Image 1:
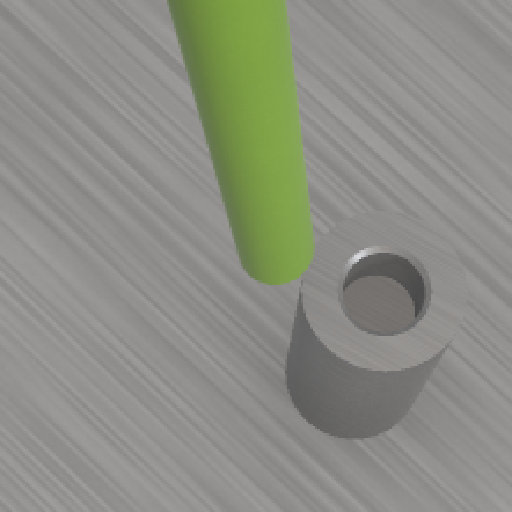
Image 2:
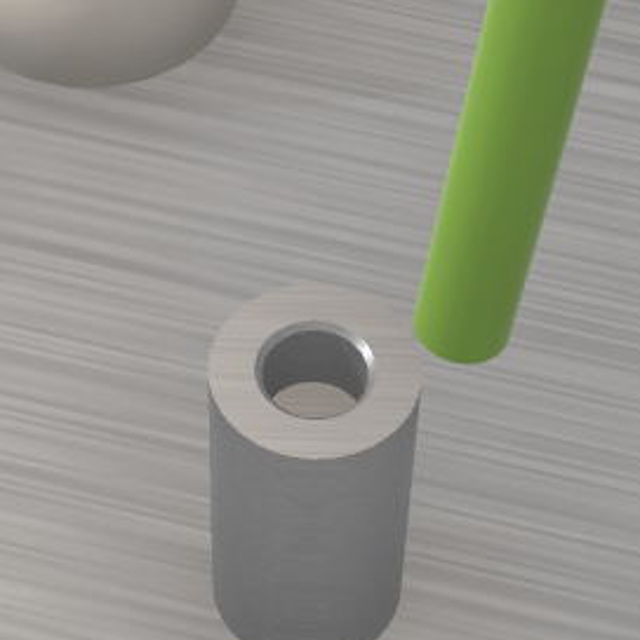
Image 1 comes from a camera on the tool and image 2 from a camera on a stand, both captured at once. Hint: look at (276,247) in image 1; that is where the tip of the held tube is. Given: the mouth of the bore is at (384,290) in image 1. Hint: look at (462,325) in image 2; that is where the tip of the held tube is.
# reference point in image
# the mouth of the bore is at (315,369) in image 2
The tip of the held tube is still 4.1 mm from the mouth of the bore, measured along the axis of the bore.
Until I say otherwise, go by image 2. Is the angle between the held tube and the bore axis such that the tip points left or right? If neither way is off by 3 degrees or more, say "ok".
Left
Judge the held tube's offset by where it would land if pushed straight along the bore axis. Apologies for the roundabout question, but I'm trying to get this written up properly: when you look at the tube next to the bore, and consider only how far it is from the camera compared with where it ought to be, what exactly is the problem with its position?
It's too far from the camera
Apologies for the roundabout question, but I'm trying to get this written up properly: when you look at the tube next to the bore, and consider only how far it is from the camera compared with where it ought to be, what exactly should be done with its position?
Move it closer to the camera
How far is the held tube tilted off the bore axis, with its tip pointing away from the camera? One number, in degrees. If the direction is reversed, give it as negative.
-3
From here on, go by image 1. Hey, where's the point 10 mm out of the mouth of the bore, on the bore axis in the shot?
(393,267)
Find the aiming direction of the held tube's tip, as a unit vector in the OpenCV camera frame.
[0.11, 0.14, 0.98]
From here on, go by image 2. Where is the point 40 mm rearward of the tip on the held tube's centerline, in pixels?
(528,72)
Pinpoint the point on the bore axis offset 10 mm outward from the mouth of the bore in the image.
(317,316)
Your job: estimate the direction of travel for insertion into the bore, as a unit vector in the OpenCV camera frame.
[-0.01, 0.52, 0.85]
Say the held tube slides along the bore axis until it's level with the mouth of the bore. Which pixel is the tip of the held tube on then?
(459,346)
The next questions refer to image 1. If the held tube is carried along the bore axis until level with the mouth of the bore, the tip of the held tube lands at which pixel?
(274,257)
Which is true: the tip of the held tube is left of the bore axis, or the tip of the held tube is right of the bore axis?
Left
